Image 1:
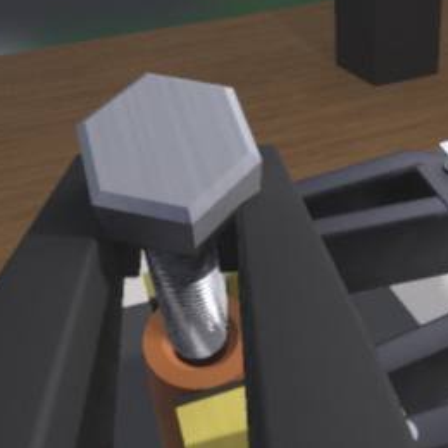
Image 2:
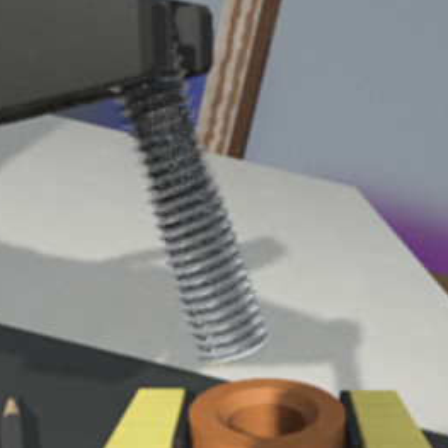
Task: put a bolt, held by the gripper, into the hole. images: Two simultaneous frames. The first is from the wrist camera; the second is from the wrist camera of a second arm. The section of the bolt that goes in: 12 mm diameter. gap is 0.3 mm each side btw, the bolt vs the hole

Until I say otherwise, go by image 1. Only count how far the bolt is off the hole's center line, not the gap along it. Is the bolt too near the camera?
Yes

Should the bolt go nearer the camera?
No

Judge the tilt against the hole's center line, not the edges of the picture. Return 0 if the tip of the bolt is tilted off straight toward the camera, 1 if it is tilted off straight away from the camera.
1

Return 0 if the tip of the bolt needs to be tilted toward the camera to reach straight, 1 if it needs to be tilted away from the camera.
0
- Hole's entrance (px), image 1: (200, 336)
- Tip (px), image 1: (197, 329)
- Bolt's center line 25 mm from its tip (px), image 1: (189, 280)
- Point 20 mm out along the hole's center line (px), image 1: (194, 275)
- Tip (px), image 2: (234, 350)
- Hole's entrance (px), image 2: (266, 410)
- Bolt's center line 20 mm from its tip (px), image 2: (195, 228)
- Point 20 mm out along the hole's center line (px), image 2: (266, 289)
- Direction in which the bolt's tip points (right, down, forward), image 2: [0.29, 0.94, 0.18]
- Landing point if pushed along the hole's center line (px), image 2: (235, 406)
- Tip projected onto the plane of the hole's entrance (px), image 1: (200, 357)

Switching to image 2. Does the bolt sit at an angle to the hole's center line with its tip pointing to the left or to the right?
Right

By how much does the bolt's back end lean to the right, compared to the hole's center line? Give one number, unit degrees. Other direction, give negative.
-16
